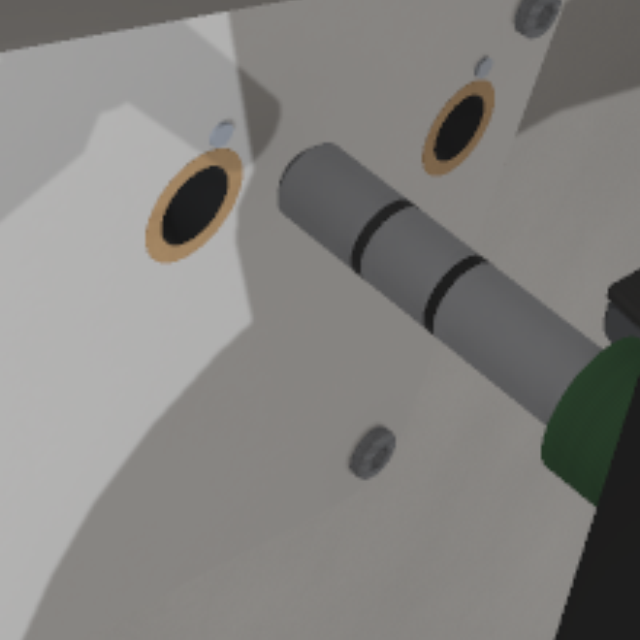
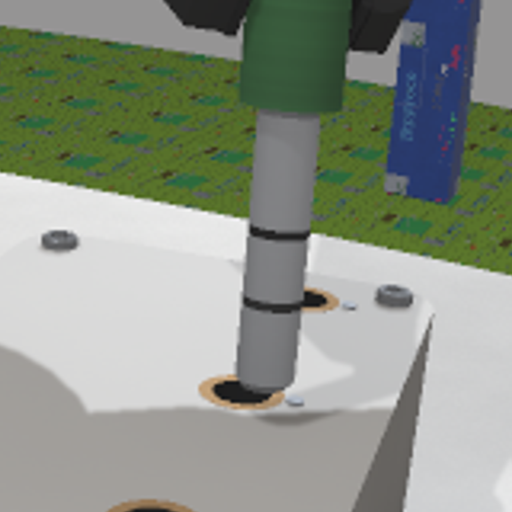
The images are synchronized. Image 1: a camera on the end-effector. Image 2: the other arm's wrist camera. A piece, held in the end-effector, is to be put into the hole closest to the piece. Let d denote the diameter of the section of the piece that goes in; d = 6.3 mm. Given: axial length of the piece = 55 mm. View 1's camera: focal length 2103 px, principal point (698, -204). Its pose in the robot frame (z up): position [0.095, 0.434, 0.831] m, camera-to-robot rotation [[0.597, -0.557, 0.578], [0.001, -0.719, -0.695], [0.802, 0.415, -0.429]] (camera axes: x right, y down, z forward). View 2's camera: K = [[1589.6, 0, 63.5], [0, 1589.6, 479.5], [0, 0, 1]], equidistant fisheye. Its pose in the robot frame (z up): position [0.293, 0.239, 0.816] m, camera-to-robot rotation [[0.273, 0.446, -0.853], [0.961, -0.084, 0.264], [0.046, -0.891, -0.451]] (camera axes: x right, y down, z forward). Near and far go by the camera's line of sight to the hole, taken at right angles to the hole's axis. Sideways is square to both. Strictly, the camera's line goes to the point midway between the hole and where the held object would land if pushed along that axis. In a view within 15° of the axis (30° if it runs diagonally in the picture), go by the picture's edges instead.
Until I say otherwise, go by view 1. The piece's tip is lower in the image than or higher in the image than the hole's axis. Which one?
higher

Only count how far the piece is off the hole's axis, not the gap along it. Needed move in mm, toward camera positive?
3.3 mm

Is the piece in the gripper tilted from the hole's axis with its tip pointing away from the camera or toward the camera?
away

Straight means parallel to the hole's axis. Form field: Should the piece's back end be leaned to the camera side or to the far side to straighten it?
The back end should be leaned 3.1° to the far side.

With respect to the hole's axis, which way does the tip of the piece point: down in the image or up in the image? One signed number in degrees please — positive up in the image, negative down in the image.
3.2

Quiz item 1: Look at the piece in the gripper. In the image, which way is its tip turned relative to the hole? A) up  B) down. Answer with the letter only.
A
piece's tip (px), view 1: (301, 173)
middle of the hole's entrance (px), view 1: (194, 205)
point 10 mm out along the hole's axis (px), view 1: (292, 275)
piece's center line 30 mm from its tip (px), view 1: (594, 403)
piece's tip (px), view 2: (263, 386)
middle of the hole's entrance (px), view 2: (241, 392)
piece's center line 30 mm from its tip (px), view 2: (290, 104)
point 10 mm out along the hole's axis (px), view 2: (249, 307)
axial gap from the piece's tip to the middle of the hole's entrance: 3.8 mm
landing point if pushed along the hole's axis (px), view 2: (260, 419)
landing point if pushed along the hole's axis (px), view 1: (265, 148)
